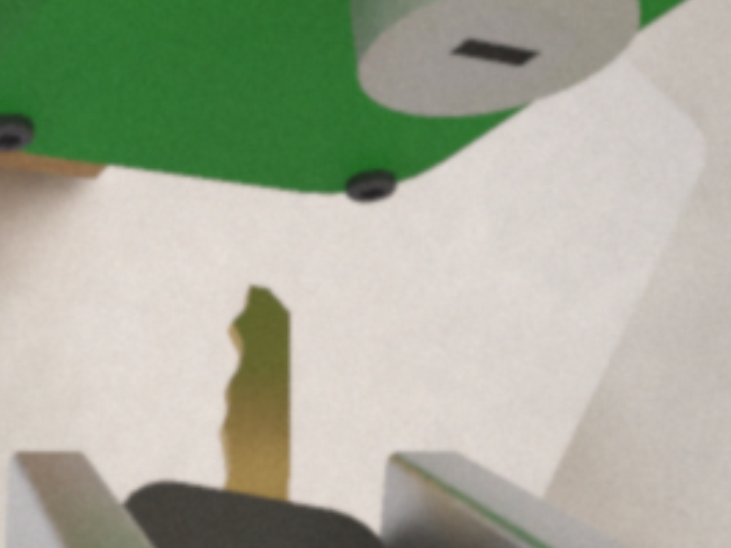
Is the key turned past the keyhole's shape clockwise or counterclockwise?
counterclockwise

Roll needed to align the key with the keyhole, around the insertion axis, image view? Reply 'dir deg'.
cw 15

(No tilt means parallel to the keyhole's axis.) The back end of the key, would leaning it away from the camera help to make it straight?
Yes

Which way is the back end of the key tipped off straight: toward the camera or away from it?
The back end is tipped toward the camera.

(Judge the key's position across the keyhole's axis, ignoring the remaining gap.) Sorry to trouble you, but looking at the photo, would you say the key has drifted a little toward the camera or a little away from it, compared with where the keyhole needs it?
away

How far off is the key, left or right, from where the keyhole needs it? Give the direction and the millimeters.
24 mm left

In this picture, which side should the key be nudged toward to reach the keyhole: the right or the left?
It should be nudged toward the right.

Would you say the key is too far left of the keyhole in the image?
Yes

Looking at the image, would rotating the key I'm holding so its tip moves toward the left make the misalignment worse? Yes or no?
No

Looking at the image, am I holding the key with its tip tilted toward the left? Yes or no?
No
